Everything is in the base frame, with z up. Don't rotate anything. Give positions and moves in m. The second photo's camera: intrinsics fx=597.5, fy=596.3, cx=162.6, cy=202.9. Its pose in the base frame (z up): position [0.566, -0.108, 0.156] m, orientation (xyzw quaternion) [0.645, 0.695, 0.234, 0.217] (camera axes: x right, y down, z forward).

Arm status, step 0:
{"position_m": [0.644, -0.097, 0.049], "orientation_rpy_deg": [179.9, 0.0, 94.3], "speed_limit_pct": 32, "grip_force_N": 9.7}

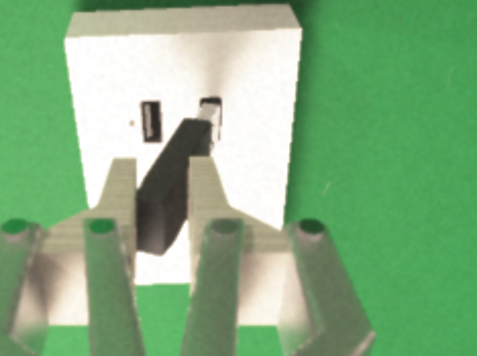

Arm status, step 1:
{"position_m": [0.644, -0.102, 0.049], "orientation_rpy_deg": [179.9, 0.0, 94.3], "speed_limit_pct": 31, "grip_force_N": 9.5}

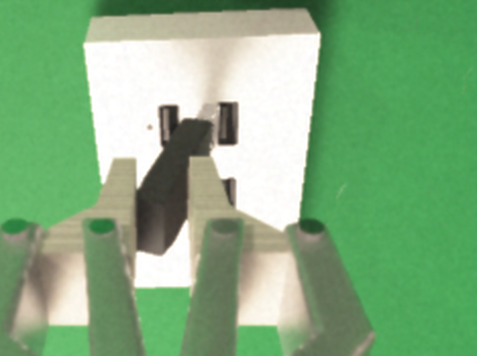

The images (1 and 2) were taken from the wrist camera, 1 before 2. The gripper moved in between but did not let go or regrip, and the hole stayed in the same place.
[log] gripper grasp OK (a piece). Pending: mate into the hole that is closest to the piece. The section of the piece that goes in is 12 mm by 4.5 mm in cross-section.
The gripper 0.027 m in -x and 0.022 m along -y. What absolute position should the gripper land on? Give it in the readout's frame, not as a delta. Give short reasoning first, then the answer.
Now at [0.644, -0.102, 0.049]
Move by [-0.027, -0.022, 0.000]
x: 0.644 - 0.027 = 0.617
y: -0.102 - 0.022 = -0.124
z: 0.049 + 0.000 = 0.049
Answer: [0.617, -0.124, 0.049]

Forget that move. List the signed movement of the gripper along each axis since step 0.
[0.000, -0.005, 0.000]
